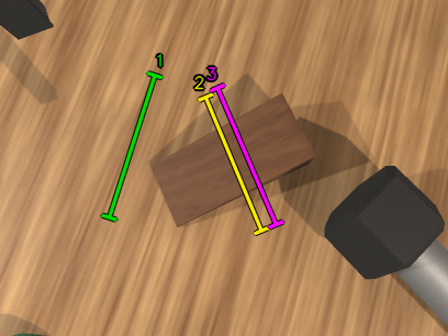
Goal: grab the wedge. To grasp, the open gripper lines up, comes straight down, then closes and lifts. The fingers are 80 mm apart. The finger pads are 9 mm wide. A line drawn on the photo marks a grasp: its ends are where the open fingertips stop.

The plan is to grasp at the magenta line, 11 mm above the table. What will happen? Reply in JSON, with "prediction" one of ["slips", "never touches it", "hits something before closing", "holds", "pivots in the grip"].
{"prediction": "holds"}
